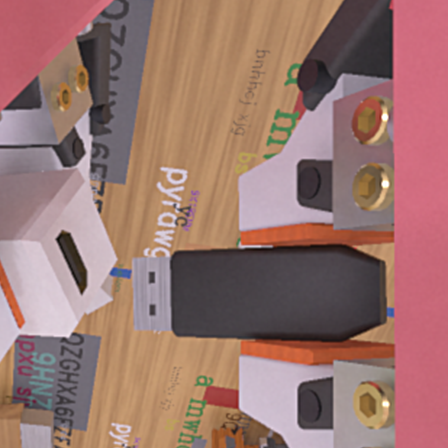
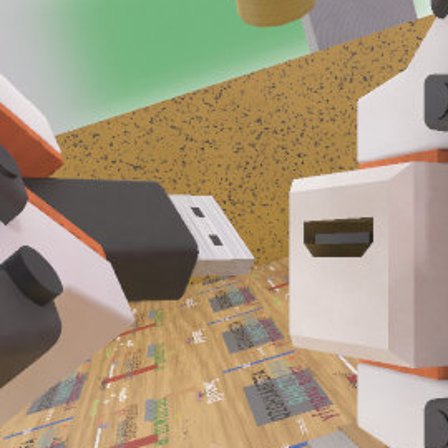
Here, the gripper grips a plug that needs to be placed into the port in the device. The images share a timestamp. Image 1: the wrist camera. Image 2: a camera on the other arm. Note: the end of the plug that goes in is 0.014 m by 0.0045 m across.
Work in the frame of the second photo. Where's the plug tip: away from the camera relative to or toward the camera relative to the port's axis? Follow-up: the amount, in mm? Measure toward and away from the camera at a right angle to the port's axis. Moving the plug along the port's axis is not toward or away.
8.6 mm away

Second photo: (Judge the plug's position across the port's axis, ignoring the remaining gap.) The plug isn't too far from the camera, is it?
Yes, it is.

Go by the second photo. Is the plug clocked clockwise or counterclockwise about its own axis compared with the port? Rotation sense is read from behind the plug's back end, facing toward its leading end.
clockwise

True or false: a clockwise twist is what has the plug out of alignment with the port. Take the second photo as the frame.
True

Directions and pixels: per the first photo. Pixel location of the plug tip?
(138, 293)

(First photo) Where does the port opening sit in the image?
(74, 260)

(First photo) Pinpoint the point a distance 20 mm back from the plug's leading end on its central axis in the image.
(236, 293)

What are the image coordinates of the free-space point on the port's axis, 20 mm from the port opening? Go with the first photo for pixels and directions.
(165, 258)

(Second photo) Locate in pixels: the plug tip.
(228, 239)

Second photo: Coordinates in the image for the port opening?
(336, 238)

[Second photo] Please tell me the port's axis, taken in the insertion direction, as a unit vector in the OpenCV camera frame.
[0.91, 0.00, 0.41]

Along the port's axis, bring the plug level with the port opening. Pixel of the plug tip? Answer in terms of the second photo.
(297, 239)

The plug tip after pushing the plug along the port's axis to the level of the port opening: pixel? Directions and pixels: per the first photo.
(88, 292)
